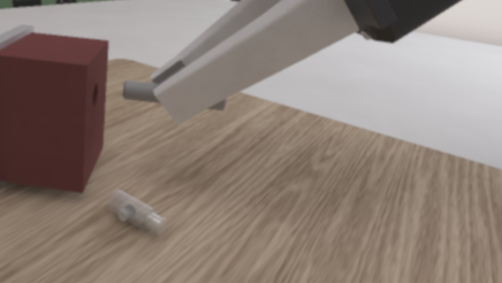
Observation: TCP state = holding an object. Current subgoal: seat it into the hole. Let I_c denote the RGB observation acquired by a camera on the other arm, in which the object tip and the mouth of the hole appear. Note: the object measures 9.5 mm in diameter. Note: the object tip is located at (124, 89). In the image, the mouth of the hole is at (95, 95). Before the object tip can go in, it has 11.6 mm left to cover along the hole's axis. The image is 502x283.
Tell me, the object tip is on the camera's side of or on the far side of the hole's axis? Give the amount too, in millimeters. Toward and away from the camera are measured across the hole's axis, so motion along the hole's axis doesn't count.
Unclear from this view: somewhere between 7.0 mm to the far side and 19.0 mm to the far side. I'd look again from closer, or from another side.
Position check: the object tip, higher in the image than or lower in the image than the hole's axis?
higher
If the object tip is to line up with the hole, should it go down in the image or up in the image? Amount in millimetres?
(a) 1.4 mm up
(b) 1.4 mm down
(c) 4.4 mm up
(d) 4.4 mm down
d
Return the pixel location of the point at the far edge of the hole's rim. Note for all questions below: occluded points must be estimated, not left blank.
(97, 95)
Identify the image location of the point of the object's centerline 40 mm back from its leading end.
(205, 99)
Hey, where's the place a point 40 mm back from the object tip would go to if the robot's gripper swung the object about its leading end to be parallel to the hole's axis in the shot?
(205, 99)
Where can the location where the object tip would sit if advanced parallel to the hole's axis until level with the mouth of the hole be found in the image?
(101, 86)
